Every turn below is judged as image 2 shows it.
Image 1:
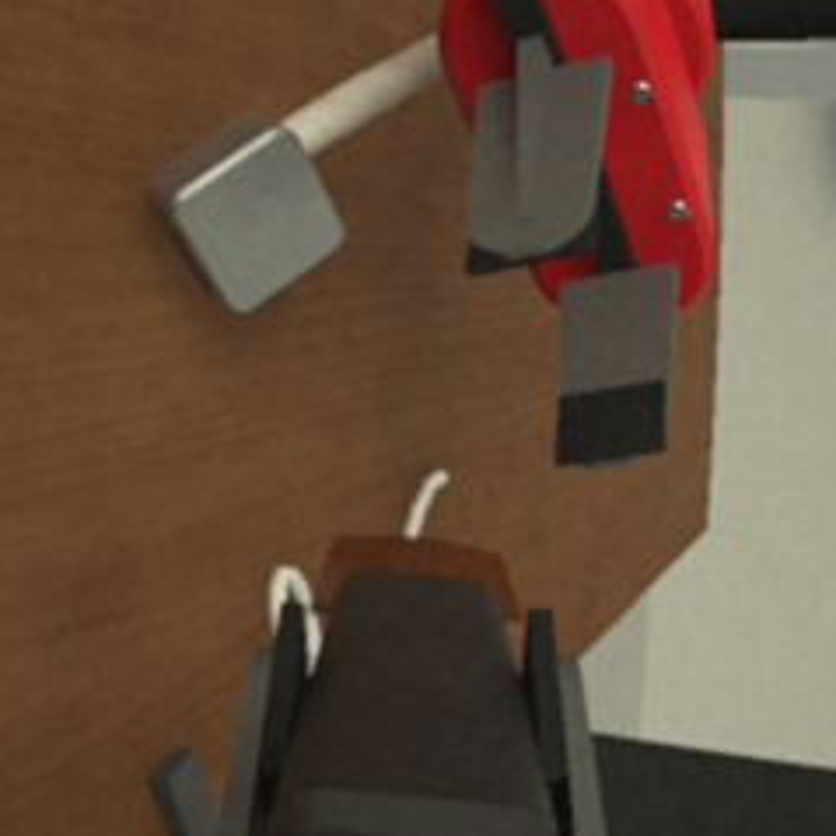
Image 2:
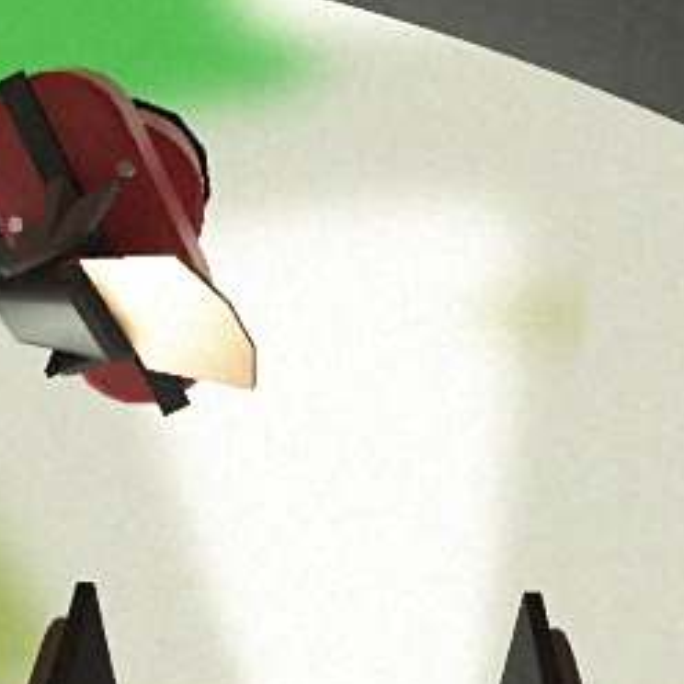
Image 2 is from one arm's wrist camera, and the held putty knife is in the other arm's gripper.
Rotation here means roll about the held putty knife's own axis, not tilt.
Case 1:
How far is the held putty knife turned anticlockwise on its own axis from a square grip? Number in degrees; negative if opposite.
4.8

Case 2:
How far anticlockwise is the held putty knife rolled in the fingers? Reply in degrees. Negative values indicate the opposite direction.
4.8
